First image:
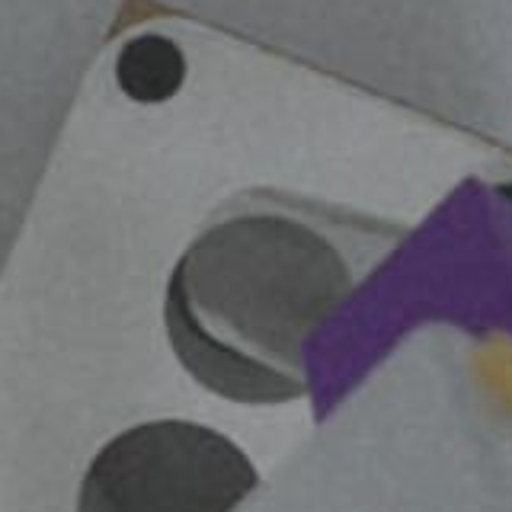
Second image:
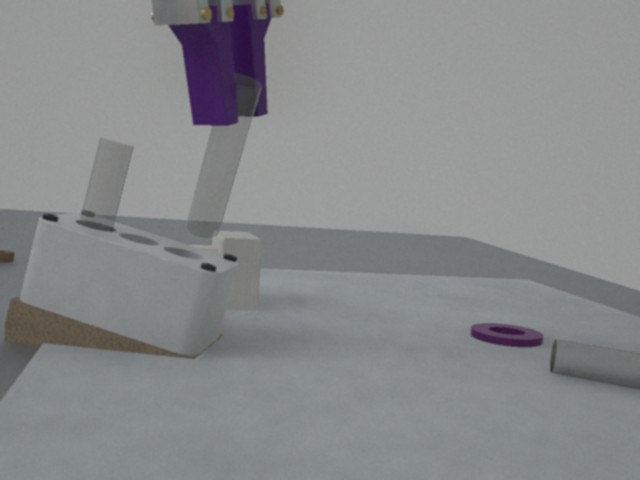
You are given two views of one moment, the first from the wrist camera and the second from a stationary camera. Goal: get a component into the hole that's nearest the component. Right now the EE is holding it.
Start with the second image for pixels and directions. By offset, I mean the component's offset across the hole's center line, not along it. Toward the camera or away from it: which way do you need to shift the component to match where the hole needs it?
Toward
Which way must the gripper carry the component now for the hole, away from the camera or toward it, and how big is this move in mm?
Toward the camera, 1.2 mm.
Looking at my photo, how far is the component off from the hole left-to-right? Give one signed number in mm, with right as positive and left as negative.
+5.5 mm
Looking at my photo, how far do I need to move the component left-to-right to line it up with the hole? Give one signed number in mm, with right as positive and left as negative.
-5.5 mm
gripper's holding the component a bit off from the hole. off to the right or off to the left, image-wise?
to the right
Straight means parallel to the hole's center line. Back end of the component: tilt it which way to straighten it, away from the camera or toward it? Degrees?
Away from the camera, 20.4°
